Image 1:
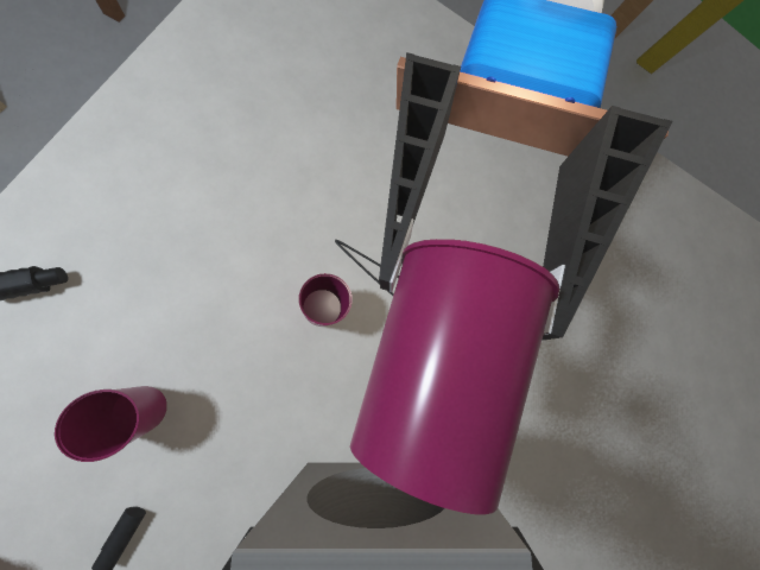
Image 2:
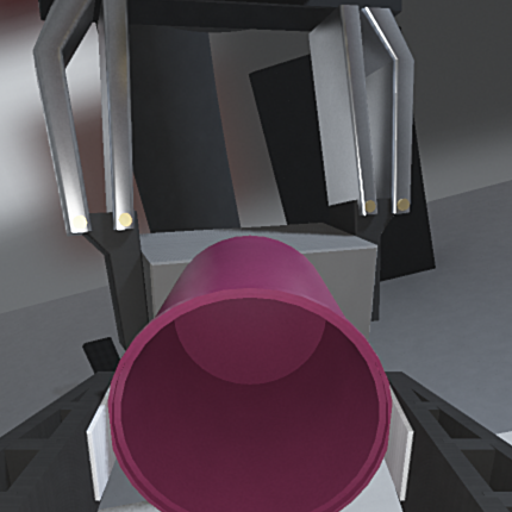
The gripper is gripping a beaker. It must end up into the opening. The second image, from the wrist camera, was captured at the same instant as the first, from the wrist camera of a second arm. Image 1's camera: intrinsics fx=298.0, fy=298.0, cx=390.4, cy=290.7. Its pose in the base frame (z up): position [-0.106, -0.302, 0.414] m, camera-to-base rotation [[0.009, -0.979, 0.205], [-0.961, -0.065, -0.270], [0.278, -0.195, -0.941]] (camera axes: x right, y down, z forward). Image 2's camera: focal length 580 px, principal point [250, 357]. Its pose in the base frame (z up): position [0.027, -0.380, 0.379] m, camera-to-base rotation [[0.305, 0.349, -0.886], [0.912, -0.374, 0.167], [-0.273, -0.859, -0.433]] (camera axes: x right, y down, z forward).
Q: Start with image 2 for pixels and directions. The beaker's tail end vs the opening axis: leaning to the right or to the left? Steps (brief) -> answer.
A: Leading end at [250, 314]
50 mm back along its center line: [250, 380]
If it were straight, that would be at [312, 377]
The difference has a component of 59.9 px to the left
At about 3.81 px/mm, that's 59.9 / 3.81 = 15.7 mm
Its tail end leans asin(15.7 / 50) = 18° that way, so its leading end points to the right
Final answer: left
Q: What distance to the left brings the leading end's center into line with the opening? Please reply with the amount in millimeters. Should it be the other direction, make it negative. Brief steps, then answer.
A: Leading end at [250, 314], opening at [274, 359]
Gap along the axis ≈ 15.7 mm
Pushed straight in, it lands at [235, 300]
Its miss has a component of 39.5 px to the left
Scale that way ≈ 2.64 px/mm
Offset = 39.5 / 2.64 = 15.0 mm
Final answer: -15.0
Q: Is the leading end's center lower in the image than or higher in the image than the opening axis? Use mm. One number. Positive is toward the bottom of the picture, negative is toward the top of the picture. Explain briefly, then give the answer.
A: Leading end at [250, 314], opening at [274, 359]
Gap along the axis ≈ 15.7 mm
Pushed straight in, it lands at [235, 300]
Its miss has a component of 63.2 px toward the top of the picture
Scale that way ≈ 2.6 px/mm
Offset = 63.2 / 2.6 = 24.3 mm
Final answer: -24.3
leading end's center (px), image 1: [420, 468]
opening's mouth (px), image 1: [379, 490]
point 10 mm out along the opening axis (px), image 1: [379, 463]
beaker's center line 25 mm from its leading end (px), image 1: [441, 395]
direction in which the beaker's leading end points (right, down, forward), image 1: [-0.31, 0.92, -0.22]
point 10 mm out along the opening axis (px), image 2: [284, 369]
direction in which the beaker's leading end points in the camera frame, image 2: [0.00, -0.39, 0.92]
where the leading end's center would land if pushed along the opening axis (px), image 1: [421, 521]
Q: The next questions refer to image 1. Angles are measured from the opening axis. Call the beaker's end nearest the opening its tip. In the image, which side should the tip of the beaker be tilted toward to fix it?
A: Right
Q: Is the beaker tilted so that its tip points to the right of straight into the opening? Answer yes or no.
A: no
